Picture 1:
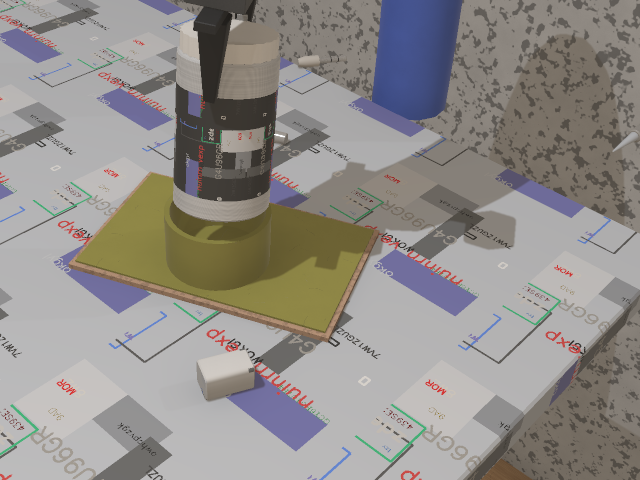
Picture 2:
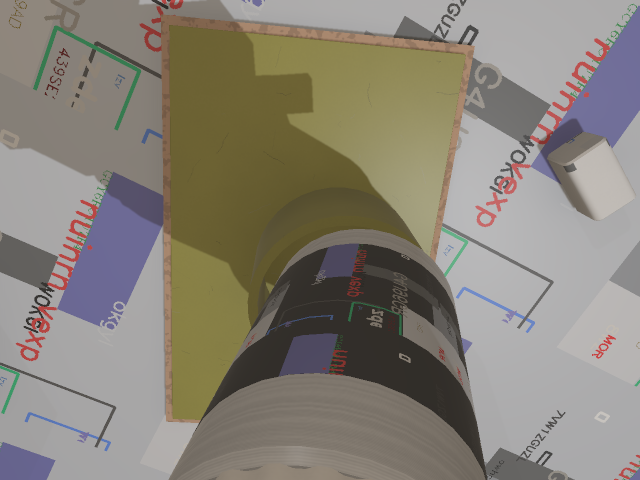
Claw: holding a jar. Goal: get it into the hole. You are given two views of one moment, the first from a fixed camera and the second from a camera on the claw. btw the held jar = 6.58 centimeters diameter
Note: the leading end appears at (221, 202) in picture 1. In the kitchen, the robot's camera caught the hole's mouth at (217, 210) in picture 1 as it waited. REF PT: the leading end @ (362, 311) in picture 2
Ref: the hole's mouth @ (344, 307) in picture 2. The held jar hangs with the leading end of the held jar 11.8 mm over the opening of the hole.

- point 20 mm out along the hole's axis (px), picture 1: (217, 186)
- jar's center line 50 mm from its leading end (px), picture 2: (348, 398)
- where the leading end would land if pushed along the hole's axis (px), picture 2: (358, 297)
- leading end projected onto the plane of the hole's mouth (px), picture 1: (221, 215)

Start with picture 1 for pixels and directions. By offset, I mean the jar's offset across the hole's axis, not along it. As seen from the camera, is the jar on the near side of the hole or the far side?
near

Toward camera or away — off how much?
6.7 mm toward the camera.

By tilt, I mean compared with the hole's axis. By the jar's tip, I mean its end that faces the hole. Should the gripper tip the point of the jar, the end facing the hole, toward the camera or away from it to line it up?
Away from it

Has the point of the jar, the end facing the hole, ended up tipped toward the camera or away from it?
Toward the camera
